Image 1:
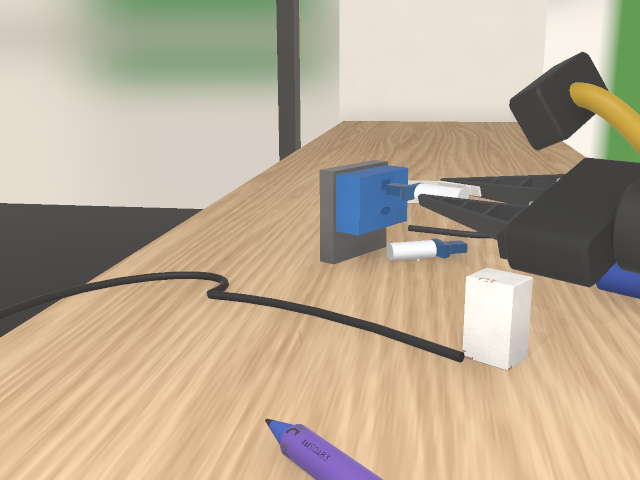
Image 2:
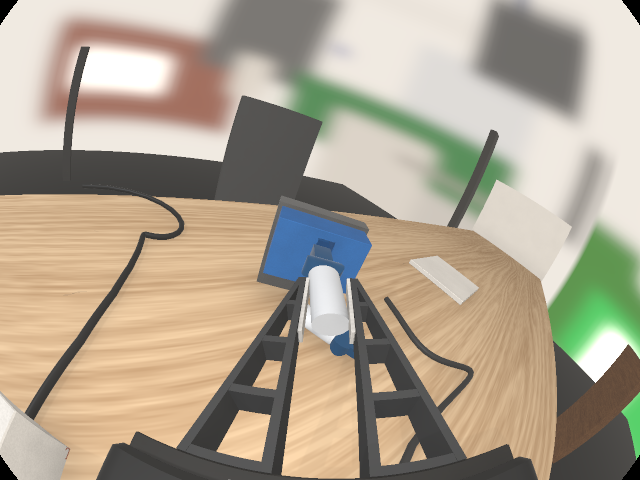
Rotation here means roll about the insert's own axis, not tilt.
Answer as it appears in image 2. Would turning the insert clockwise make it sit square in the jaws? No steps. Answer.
No
